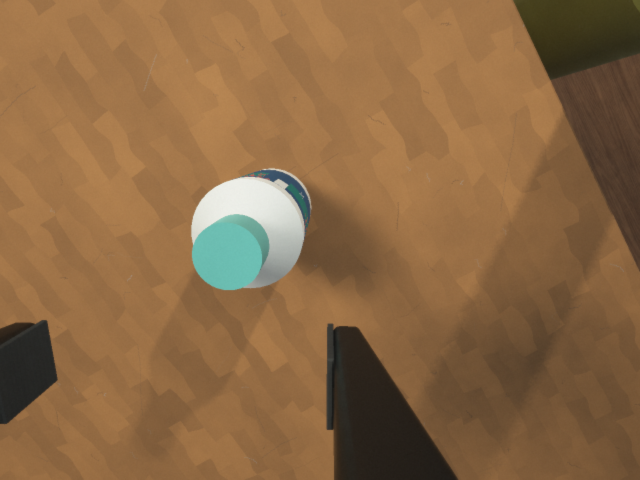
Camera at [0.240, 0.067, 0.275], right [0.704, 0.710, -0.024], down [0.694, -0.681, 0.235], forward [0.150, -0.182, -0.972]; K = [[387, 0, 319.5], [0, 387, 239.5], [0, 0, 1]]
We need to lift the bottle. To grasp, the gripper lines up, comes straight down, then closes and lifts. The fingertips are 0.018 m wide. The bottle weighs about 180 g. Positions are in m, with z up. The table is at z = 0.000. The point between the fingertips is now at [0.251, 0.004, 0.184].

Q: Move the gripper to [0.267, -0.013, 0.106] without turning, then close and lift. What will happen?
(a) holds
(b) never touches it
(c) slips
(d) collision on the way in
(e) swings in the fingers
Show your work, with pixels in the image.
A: Open fingertips: [174, 310] and [325, 311]
Their height above the table: 0.106 m
Way in: clear.
Between the pads: nothing. They close 0.009 m to the side of it.
Answer: b

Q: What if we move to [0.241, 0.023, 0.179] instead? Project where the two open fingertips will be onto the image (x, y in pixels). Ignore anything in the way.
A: [77, 269] and [350, 271]

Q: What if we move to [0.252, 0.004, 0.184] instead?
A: [55, 351] and [328, 355]
